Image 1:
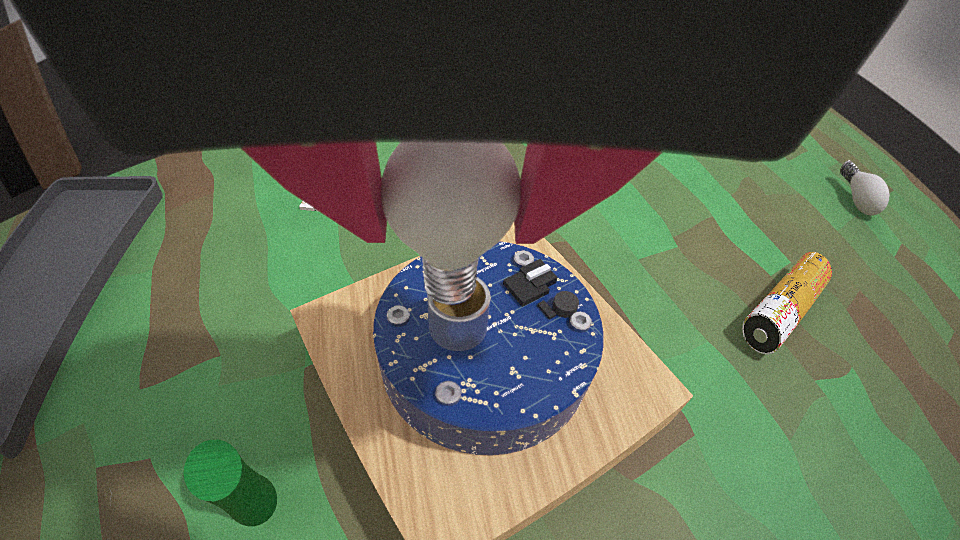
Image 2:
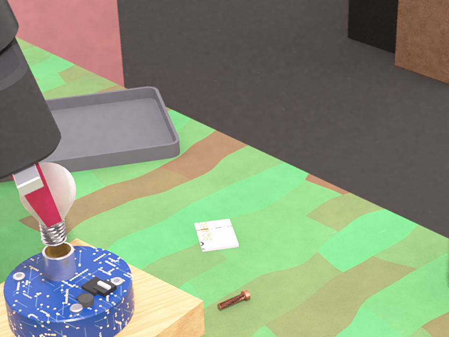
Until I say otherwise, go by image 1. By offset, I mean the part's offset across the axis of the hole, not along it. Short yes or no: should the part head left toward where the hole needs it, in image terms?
No
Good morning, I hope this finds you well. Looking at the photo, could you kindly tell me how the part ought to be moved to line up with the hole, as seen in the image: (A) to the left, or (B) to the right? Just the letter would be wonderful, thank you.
B
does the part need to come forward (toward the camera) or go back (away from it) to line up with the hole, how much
back, 1 mm
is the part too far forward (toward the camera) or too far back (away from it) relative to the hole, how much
too far forward, 1 mm
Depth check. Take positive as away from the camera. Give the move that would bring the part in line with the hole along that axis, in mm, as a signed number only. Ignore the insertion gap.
+1
